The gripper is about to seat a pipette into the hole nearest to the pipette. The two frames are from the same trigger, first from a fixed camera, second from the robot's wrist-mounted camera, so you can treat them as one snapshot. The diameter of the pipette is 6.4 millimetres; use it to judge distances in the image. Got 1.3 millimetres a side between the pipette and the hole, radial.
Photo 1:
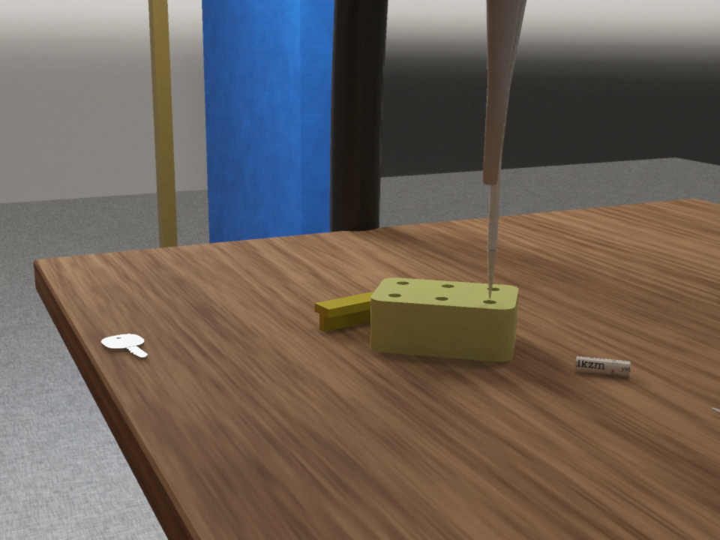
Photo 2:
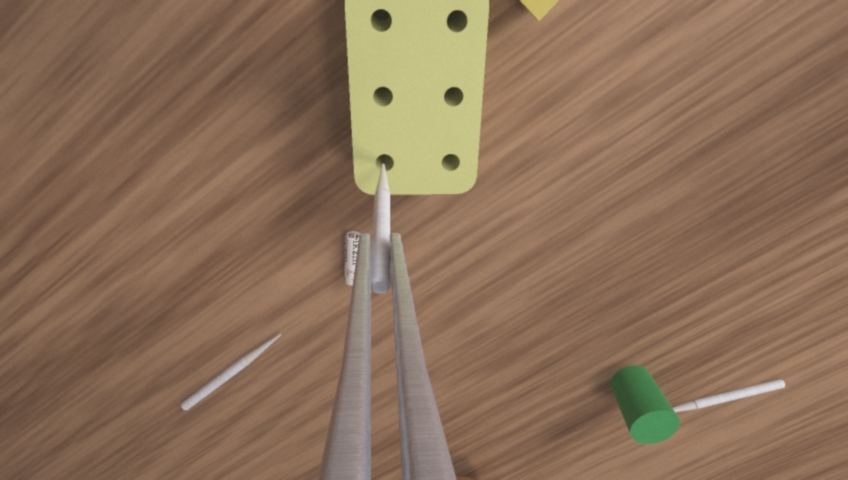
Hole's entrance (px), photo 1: x=489, y=302
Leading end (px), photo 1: x=489, y=298
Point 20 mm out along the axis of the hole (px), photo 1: x=491, y=272
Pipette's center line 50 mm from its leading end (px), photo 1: x=493, y=224
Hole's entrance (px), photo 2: x=384, y=162
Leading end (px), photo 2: x=383, y=164
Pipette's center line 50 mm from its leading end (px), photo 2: x=381, y=214
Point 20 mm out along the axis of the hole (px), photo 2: x=384, y=180
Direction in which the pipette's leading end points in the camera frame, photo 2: [-0.06, -0.51, 0.86]
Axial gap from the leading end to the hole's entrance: 2.6 mm
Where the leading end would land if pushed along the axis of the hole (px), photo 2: x=383, y=162
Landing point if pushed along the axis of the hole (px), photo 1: x=489, y=302
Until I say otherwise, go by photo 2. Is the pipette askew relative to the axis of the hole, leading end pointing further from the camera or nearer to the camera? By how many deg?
0.0 deg
